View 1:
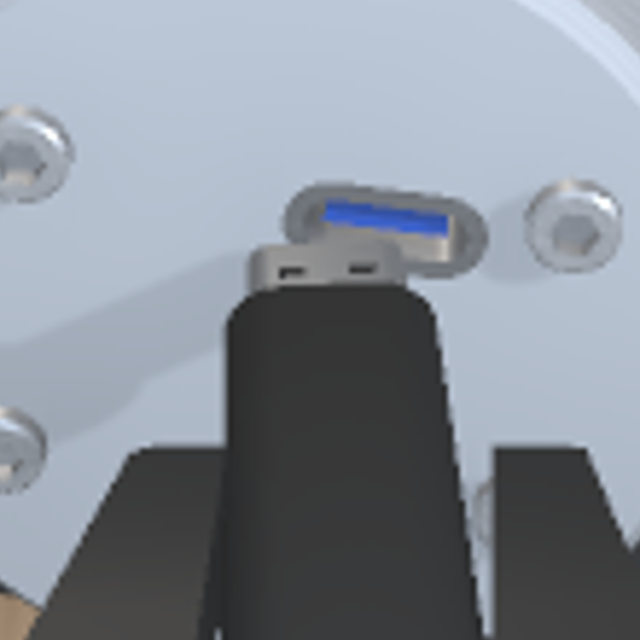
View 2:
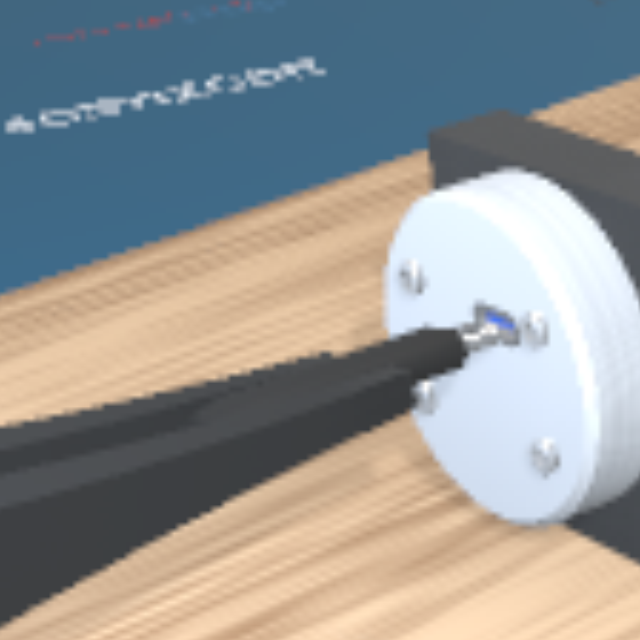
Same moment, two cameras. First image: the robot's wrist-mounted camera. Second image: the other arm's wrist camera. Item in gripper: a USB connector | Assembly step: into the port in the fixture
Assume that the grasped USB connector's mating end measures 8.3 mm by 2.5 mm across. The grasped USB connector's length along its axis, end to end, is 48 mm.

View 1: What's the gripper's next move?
Swing the USB connector's rear end 4.9 deg left and 2.5 deg away from the camera, pivoting on its tip. Turn it 8.6 deg clockwise, as seen from its rear end. Move the USB connector 3.0 mm right and 1.8 mm toward the camera. Then guide it straight in.
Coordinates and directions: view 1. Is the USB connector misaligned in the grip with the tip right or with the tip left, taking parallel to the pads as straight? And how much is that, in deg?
left, 5.0 deg
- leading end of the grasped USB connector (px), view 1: (325, 260)
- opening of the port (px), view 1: (385, 231)
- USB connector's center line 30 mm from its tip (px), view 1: (351, 608)
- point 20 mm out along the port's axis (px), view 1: (372, 453)
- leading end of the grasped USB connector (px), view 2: (482, 333)
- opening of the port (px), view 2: (496, 324)
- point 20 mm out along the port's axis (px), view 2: (377, 367)
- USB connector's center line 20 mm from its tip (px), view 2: (370, 372)
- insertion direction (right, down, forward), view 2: [0.77, -0.31, 0.56]
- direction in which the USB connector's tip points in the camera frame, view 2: [0.71, -0.29, 0.64]
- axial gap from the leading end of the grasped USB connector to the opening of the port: 0.5 mm
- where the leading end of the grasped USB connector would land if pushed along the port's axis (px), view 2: (484, 332)
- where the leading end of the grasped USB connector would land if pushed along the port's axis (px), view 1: (326, 255)
